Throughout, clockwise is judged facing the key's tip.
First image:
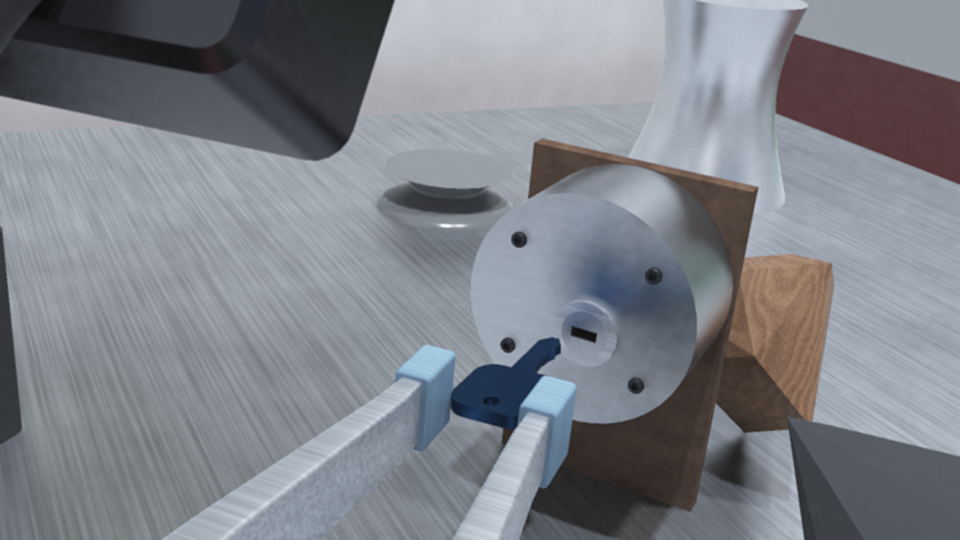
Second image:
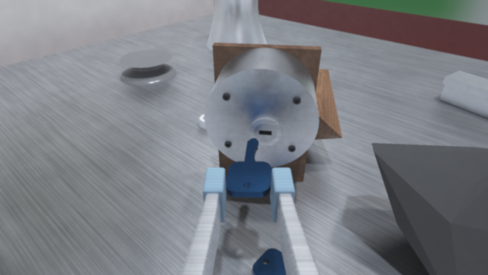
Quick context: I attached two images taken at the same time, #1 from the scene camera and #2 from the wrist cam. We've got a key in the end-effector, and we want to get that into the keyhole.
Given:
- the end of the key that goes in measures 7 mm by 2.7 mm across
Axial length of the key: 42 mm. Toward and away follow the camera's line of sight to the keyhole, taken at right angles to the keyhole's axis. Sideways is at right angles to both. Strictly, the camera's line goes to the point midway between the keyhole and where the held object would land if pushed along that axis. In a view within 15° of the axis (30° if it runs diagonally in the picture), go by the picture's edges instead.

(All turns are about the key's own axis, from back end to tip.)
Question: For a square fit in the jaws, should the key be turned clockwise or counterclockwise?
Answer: counterclockwise

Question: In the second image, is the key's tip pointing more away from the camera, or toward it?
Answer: away
